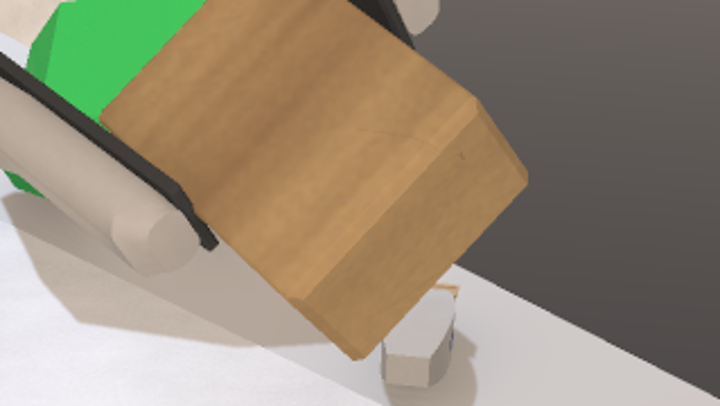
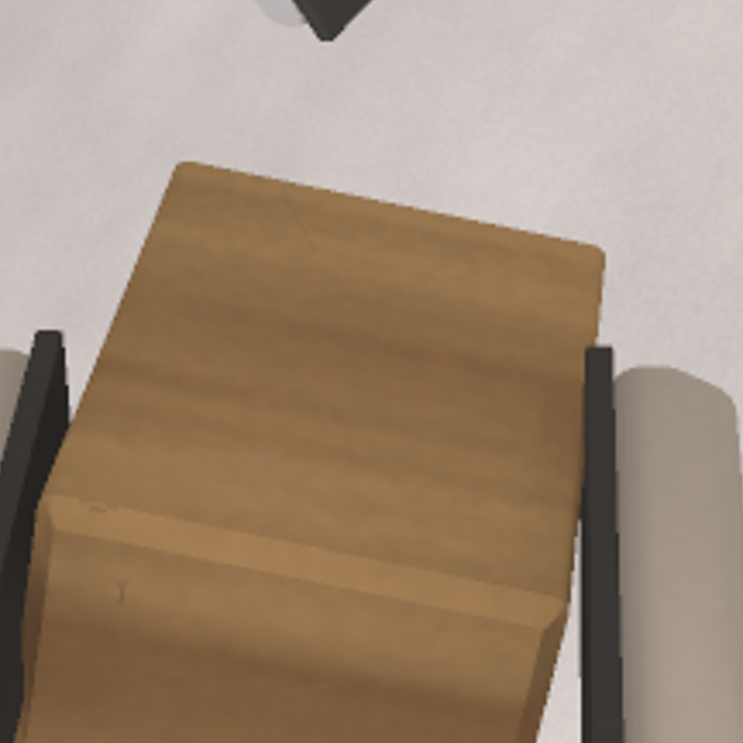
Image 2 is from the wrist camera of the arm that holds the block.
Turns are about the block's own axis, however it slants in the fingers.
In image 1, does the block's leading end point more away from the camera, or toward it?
Toward
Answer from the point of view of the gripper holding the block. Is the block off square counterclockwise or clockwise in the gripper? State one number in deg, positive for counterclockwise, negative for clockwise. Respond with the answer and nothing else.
-9
